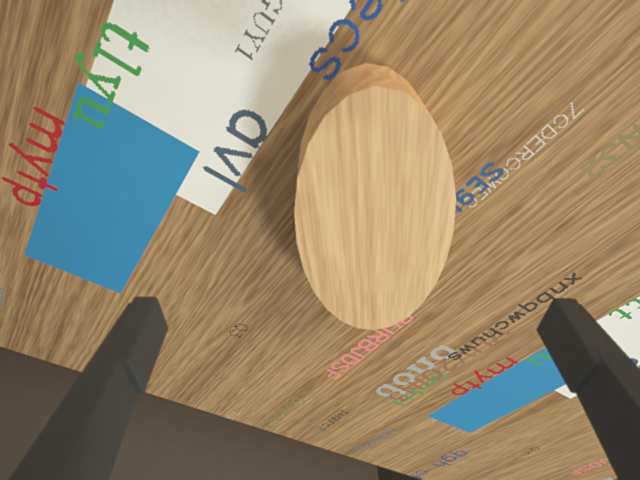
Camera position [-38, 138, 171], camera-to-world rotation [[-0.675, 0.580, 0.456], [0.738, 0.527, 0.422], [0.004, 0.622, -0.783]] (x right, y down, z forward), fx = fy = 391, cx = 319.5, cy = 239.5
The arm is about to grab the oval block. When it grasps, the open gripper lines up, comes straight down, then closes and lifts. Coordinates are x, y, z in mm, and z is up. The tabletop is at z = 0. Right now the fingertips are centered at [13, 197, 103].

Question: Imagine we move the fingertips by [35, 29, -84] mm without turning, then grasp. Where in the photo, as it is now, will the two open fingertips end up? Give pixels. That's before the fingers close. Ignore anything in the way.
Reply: [234, 243] and [430, 244]

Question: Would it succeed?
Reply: No.

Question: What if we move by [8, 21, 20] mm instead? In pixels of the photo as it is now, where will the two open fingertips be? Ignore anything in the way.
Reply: [200, 428] and [591, 428]

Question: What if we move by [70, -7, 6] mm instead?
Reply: [31, 426] and [339, 427]

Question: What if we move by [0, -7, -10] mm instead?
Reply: [152, 273] and [514, 274]

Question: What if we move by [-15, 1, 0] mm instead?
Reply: [198, 282] and [604, 284]

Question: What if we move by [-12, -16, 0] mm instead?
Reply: [125, 255] and [556, 257]

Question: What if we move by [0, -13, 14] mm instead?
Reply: [90, 336] and [543, 337]

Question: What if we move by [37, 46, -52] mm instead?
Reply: [251, 311] and [466, 312]

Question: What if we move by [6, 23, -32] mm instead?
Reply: [243, 282] and [519, 283]
